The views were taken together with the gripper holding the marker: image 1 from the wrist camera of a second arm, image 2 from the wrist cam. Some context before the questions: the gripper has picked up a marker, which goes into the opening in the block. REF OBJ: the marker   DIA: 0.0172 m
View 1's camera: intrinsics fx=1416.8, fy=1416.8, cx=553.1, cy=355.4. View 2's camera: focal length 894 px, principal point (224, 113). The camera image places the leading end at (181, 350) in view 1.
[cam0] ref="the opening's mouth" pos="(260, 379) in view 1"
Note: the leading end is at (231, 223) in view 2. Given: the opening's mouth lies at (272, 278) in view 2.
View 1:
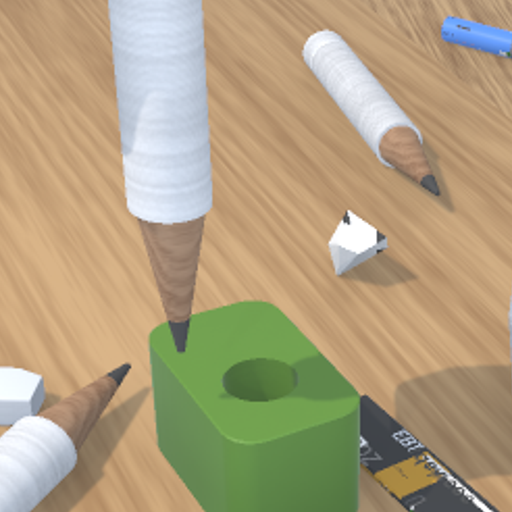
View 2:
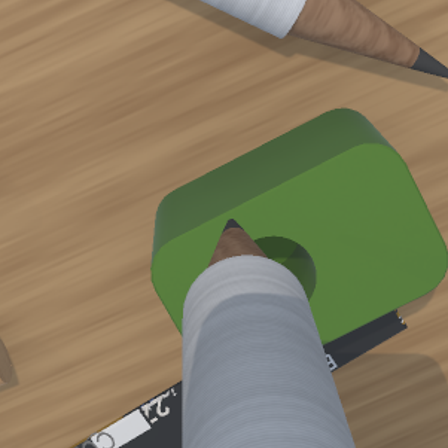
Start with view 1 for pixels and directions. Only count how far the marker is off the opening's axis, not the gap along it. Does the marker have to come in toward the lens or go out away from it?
out

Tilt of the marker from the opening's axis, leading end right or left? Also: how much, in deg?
0 degrees

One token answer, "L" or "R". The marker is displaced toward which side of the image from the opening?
L

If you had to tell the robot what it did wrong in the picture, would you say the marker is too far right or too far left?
I'd say it's too far left.

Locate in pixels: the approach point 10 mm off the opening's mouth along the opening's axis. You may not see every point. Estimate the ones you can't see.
(259, 344)

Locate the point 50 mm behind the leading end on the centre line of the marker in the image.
(166, 146)

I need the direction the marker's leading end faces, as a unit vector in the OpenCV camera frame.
[-0.09, 0.82, 0.56]

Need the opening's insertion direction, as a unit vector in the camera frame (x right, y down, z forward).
[-0.09, 0.82, 0.56]

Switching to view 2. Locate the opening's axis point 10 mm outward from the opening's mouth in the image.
(277, 299)

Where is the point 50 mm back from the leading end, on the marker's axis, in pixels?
(253, 361)

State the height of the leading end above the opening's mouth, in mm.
14.3 mm

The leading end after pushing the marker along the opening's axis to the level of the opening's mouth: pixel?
(227, 198)

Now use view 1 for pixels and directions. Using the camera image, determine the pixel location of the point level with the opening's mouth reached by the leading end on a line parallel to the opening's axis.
(185, 402)
